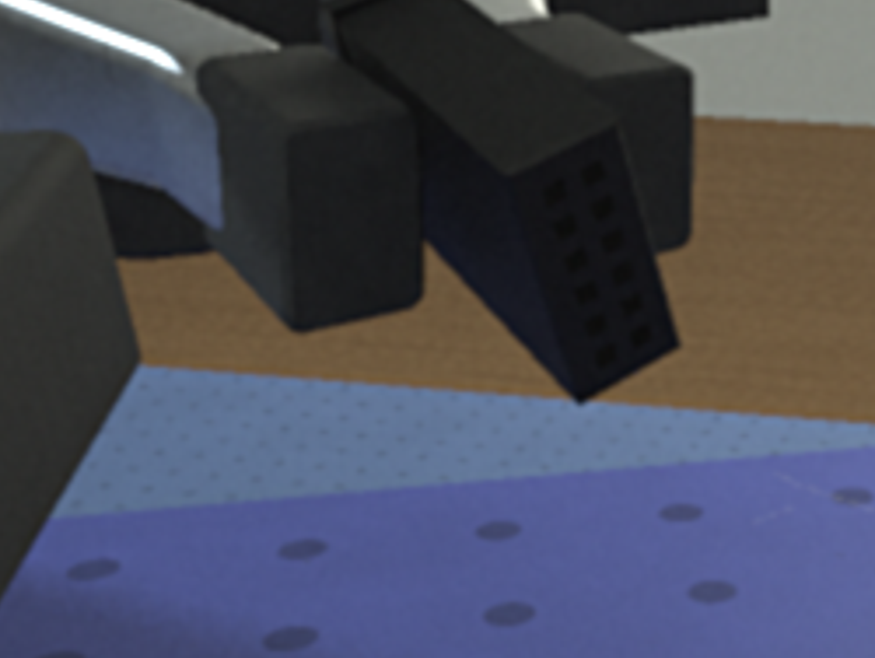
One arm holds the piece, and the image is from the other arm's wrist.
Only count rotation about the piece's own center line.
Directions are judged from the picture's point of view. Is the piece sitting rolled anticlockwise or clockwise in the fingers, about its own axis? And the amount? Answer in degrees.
anticlockwise, 18°
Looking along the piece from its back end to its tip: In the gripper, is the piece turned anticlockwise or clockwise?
clockwise
